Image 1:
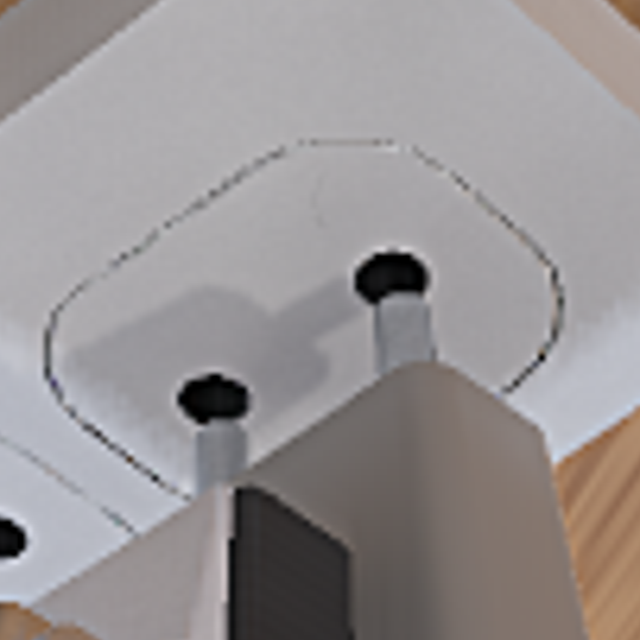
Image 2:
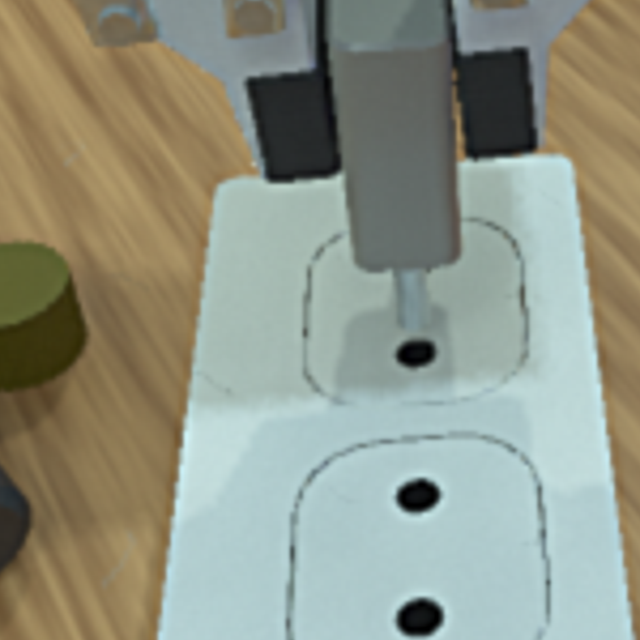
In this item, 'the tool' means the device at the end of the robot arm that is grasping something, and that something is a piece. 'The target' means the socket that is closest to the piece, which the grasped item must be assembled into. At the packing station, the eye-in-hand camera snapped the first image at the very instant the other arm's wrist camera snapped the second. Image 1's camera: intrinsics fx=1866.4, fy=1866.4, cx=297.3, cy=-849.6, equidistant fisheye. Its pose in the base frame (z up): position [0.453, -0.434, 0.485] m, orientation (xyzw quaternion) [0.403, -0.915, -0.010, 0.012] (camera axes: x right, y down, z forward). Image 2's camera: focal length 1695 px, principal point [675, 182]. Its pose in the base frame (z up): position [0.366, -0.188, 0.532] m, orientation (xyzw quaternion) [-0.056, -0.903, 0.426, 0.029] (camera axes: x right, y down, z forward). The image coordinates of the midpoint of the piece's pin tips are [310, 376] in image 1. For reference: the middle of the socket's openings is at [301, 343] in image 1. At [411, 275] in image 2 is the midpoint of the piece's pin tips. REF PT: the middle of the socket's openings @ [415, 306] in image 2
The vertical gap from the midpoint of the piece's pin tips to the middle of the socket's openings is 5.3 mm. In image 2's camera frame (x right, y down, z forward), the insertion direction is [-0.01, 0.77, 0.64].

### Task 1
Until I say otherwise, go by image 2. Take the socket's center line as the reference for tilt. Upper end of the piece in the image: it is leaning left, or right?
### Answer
right
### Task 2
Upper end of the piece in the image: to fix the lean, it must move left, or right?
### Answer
left
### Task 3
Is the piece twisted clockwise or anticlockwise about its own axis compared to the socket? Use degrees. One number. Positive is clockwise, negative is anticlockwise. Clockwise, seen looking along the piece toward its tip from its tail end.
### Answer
-2
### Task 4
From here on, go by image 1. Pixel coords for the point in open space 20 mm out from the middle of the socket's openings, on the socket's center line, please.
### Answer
[305, 505]
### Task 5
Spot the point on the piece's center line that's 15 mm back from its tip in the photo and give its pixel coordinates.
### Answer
[317, 505]
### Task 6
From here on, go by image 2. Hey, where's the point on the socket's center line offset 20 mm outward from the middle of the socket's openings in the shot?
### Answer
[402, 201]
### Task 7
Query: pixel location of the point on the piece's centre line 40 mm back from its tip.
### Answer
[392, 47]
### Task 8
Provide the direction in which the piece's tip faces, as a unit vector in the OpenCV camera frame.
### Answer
[-0.04, 0.77, 0.64]
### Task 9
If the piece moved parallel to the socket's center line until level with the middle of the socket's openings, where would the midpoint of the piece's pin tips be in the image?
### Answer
[414, 302]
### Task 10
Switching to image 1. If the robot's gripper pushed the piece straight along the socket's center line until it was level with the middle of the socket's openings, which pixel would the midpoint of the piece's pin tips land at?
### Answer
[308, 336]
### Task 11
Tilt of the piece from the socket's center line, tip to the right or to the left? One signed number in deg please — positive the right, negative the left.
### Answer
-1
